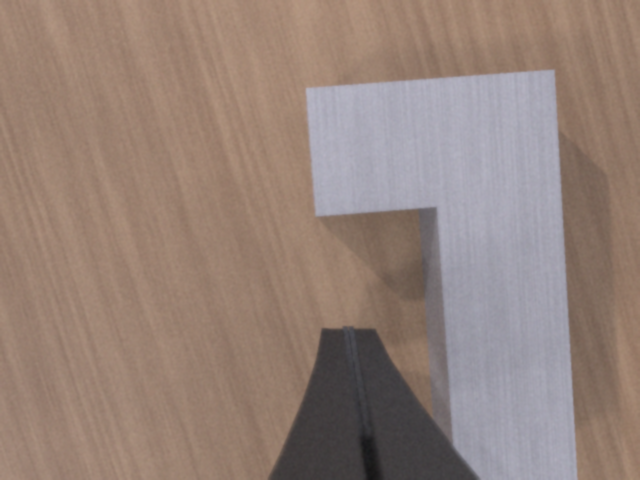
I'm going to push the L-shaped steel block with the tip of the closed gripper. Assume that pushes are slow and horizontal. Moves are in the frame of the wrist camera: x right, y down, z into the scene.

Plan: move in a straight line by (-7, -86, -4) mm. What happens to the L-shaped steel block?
It slides, and turns clockwise by about 45° (seen from above).

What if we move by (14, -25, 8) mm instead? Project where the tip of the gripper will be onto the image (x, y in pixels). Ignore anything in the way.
(396, 250)

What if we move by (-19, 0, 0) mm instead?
(270, 350)
